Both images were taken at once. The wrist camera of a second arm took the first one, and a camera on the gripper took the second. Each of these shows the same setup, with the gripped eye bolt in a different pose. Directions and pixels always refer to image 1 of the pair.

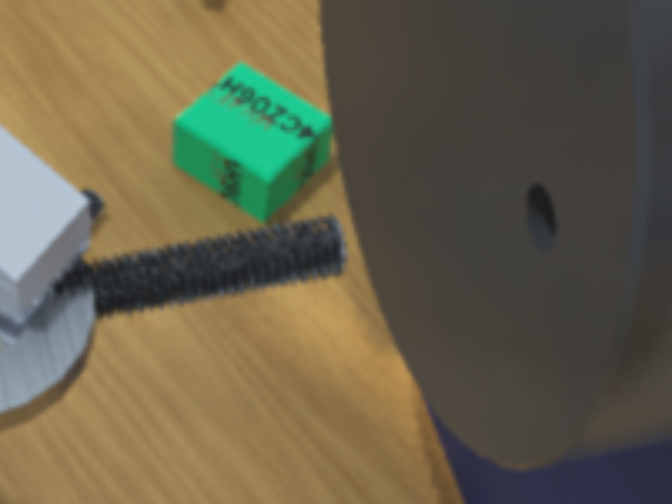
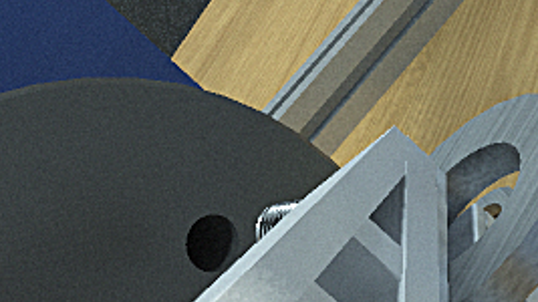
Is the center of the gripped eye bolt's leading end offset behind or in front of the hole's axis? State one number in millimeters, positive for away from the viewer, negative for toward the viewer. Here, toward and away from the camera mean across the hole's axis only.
-0.9
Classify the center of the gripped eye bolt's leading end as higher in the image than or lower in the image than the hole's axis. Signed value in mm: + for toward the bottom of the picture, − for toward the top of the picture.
-0.9
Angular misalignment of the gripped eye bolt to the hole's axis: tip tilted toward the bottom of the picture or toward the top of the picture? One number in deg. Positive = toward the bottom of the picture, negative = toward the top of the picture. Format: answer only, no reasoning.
0
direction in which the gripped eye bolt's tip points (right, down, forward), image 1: [0.97, -0.20, 0.11]

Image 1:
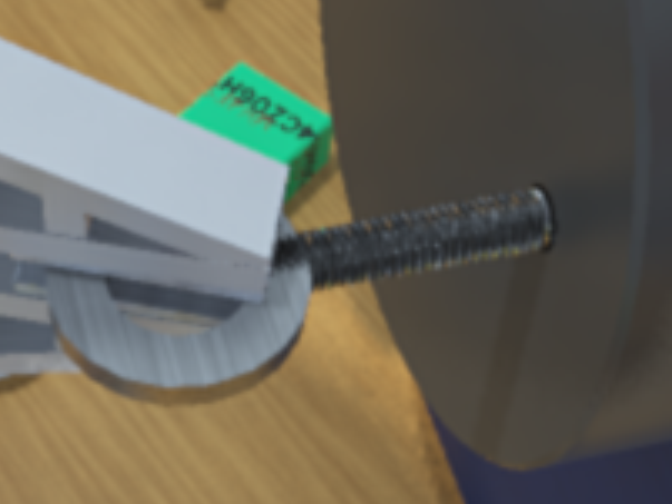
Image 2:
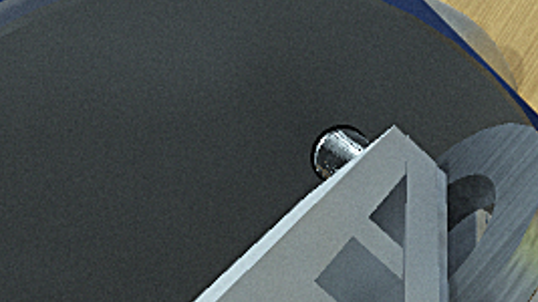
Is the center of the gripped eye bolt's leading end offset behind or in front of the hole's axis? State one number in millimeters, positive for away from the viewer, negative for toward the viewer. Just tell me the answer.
0.0
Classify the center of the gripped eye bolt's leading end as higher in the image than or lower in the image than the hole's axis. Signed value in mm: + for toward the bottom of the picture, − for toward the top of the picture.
0.0
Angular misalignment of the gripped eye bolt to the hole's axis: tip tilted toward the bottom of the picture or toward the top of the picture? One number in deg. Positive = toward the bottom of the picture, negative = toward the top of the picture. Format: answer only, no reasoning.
0
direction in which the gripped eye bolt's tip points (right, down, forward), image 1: [0.97, -0.20, 0.11]

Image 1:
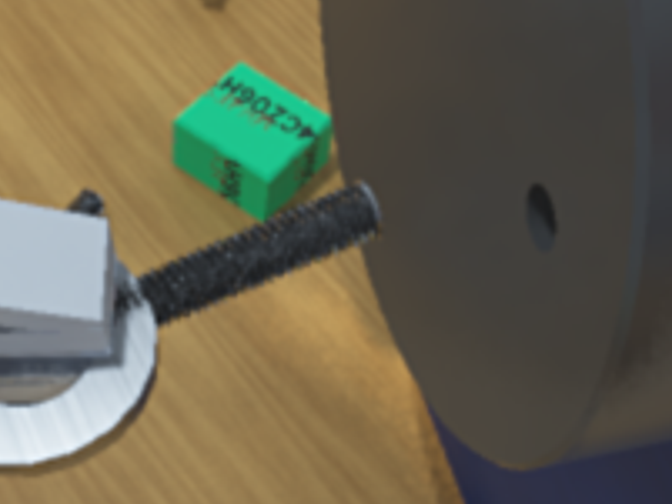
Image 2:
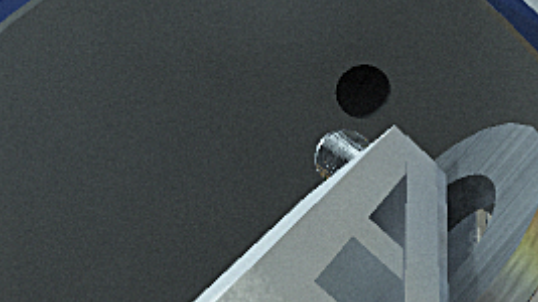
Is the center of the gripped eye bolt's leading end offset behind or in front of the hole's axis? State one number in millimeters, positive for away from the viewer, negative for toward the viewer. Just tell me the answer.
2.3
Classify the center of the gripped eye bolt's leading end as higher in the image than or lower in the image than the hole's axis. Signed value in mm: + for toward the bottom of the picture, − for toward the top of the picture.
-3.2
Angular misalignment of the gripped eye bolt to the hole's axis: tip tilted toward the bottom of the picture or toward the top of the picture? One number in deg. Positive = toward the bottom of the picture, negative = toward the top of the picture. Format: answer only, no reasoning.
-12
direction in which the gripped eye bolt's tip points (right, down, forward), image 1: [0.92, -0.39, 0.06]

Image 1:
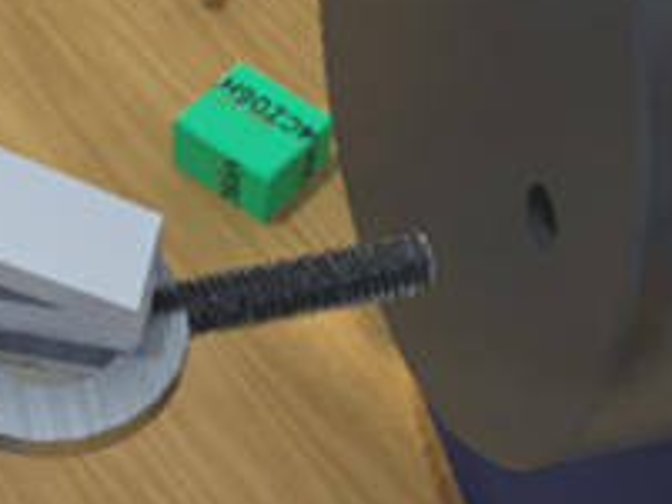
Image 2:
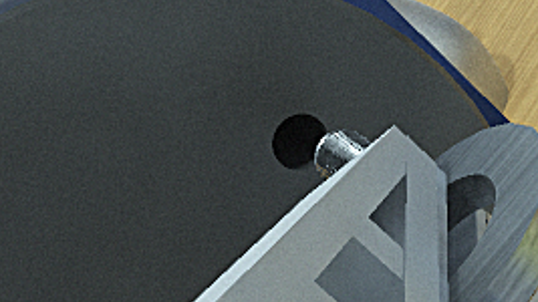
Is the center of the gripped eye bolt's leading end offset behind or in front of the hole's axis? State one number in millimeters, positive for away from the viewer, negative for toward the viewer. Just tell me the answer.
-0.5
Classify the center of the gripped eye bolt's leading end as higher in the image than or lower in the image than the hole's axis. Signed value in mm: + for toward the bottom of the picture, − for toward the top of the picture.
1.7
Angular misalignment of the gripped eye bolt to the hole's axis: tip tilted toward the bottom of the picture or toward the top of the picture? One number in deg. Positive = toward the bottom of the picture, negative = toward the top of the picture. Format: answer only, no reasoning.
-1
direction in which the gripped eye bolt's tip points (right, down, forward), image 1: [0.97, -0.20, 0.10]
